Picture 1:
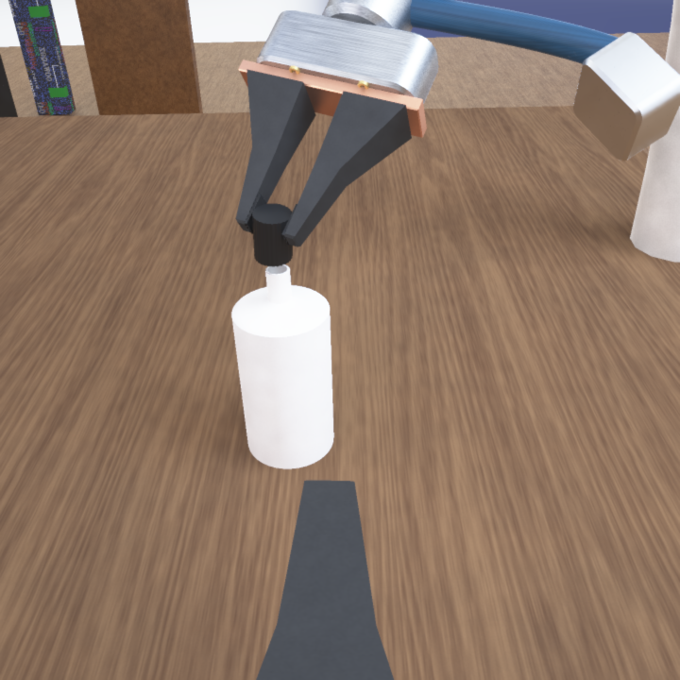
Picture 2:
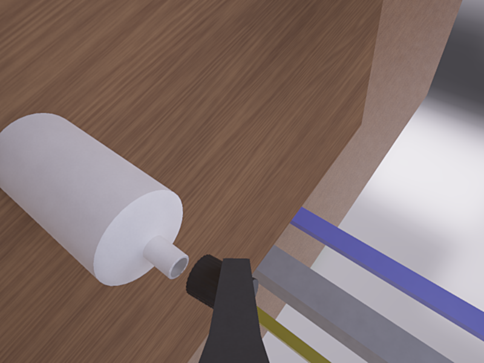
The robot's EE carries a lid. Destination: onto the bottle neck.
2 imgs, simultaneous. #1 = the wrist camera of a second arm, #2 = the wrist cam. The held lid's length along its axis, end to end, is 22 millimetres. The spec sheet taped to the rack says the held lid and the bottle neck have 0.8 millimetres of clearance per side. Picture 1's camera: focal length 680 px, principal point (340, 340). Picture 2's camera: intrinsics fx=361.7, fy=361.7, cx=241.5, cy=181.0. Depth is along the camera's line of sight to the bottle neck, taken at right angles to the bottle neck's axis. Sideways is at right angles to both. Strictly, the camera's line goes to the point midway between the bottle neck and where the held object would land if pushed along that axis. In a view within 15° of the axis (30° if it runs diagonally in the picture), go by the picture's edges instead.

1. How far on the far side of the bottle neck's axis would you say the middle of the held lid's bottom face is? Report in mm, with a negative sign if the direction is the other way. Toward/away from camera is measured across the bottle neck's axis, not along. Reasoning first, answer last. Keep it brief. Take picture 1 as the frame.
Picture 1: leading end at (273, 255), bottle neck at (277, 269)
Picture 2: leading end at (199, 274), bottle neck at (179, 267)
Let g be the gap along the axis, d the offset away from picture 1's camera, and s the offset to the right in picture 1
s ≈ -1.4 mm
In picture 1 it looks 6.2 mm out along the axis: 0.88 g + 0.47 d = 6.2
In picture 2 it looks -2.9 mm across the axis (down is positive): 1.0 d + 0.08 s = -2.9
Solving: g = 8.5 mm, d = -2.8 mm
Final answer: -2.8
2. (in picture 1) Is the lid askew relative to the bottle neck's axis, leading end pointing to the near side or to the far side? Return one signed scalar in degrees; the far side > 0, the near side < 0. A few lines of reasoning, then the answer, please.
Leading end at (273, 255)
20 mm back along its center line: (272, 217)
If it were straight, that would be at (270, 214)
The difference has a component of 2.5 px to the near side
At about 0.93 px/mm, that's 2.5 / 0.93 = 2.7 mm
Its rear end leans asin(2.7 / 20) = 8° that way, so its leading end points to the far side
Final answer: 8
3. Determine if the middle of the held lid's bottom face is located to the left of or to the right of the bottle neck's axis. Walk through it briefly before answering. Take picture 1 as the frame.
Leading end at (273, 255), bottle neck at (277, 269)
Gap along the axis ≈ 8.5 mm
Pushed straight on, it lands at (274, 272)
Its miss has a component of 3.0 px left
Scale that way ≈ 2.18 px/mm
Offset = 3.0 / 2.18 = 1.4 mm
Final answer: left
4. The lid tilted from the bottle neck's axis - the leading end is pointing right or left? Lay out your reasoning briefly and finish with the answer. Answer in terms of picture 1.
Leading end at (273, 255)
20 mm back along its center line: (272, 217)
If it were straight, that would be at (270, 214)
The difference has a component of 2.0 px right
At about 2.31 px/mm, that's 2.0 / 2.31 = 0.9 mm
Its rear end leans asin(0.9 / 20) = 3° that way, so its leading end points left
Final answer: left
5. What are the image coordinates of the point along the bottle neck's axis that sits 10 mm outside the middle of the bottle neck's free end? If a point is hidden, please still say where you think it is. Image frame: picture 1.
(276, 249)
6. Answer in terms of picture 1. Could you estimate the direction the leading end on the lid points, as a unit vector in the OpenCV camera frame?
[-0.04, 0.75, 0.66]
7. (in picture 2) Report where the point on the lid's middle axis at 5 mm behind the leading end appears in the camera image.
(210, 280)
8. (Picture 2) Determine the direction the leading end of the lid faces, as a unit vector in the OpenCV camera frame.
[-0.84, -0.33, 0.43]
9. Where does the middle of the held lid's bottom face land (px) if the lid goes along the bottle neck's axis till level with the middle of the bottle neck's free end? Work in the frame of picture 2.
(184, 262)
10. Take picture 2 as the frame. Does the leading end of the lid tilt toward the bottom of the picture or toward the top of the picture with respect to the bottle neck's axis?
down
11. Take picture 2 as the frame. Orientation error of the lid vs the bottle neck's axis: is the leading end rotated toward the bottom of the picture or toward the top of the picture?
down
